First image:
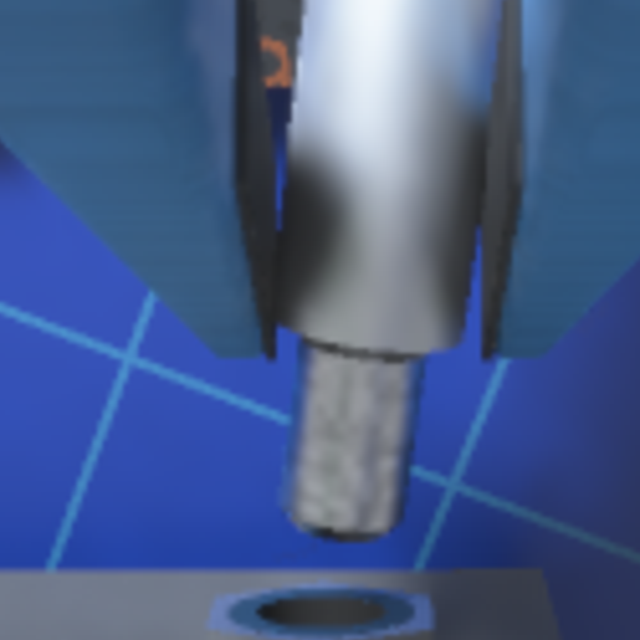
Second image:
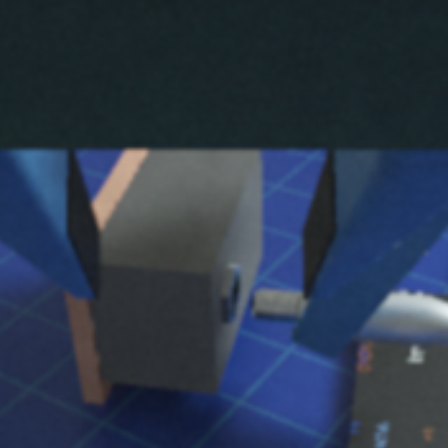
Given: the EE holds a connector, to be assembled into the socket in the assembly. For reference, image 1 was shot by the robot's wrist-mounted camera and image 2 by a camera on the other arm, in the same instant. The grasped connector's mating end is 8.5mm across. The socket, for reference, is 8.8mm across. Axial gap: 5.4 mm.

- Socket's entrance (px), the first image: x=321, y=612
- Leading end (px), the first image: x=338, y=528
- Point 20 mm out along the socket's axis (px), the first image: x=318, y=314
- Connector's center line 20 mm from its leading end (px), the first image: x=378, y=235
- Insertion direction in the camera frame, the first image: [0.00, 0.97, 0.26]
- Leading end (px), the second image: x=254, y=304
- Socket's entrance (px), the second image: x=235, y=294
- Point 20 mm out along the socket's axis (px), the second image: x=310, y=301
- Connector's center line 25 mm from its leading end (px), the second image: x=346, y=314
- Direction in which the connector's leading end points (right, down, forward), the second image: [-0.93, -0.14, 0.34]
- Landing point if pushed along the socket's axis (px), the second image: x=234, y=302
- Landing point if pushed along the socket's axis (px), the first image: x=339, y=605
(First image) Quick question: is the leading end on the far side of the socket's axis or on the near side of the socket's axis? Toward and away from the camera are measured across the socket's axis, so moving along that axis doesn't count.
Far side
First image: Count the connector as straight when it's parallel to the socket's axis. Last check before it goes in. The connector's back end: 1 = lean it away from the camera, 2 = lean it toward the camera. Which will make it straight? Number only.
1
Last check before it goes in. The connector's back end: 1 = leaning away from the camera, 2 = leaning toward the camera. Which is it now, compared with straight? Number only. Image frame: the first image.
2
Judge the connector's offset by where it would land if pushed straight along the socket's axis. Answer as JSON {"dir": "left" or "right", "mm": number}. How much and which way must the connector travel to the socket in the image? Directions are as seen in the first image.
{"dir": "left", "mm": 1.2}
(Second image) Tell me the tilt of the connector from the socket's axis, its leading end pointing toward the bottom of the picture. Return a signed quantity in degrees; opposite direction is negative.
0
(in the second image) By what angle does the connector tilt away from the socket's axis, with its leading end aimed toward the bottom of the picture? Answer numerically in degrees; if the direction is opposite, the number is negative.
0
